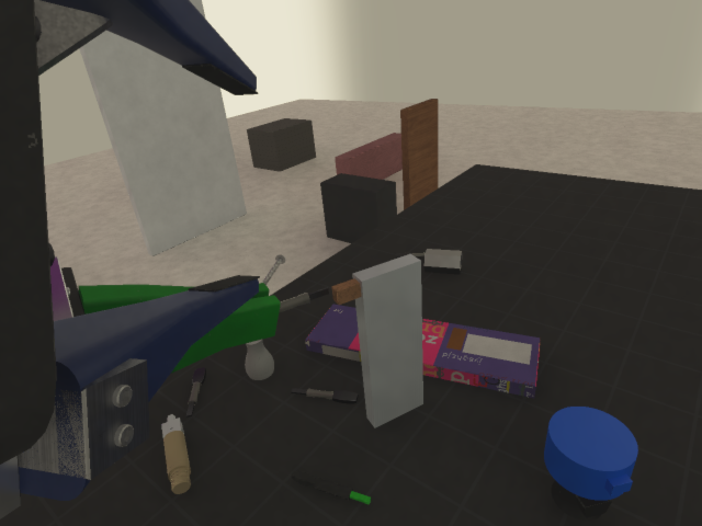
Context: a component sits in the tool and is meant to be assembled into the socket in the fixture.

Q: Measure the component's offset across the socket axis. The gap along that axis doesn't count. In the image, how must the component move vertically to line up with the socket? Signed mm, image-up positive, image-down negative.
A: -4.3 mm
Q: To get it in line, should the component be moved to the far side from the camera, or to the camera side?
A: To the camera side, 6.4 mm.
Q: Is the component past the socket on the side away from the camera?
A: Yes
